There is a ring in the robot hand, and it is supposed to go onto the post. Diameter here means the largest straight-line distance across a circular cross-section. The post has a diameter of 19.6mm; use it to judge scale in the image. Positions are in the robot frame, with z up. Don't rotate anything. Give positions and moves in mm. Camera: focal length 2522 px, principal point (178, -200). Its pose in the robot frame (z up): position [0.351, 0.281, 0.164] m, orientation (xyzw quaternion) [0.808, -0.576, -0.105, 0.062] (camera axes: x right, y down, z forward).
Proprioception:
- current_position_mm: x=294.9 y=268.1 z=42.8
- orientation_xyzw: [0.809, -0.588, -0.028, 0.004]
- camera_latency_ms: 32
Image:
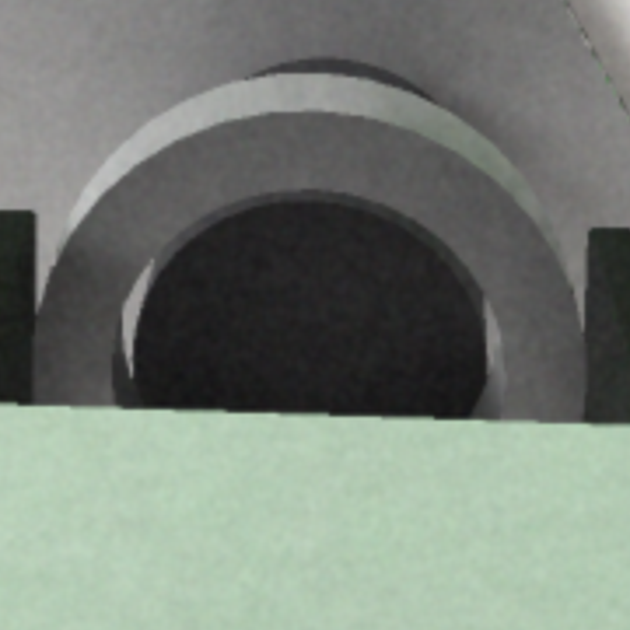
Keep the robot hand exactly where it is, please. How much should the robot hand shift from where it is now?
x=0.0 y=0.0 z=0.0
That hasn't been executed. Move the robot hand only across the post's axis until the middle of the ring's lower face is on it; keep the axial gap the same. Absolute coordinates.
x=291.6 y=267.1 z=42.8
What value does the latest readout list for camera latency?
32 ms
